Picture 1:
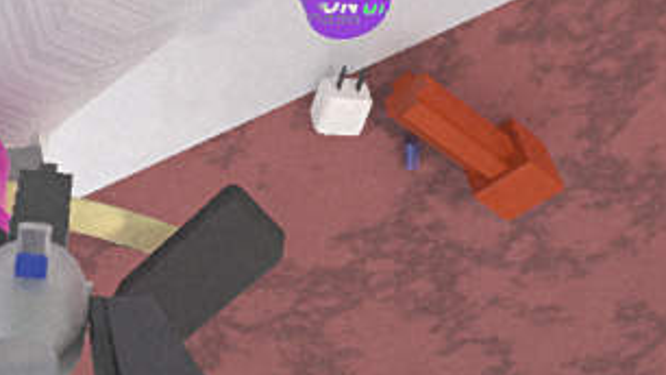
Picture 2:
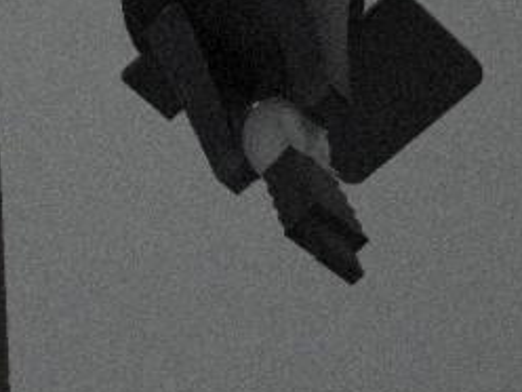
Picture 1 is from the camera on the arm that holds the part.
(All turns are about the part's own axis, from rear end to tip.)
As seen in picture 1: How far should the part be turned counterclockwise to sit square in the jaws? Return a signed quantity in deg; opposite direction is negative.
5
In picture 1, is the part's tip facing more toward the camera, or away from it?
Away
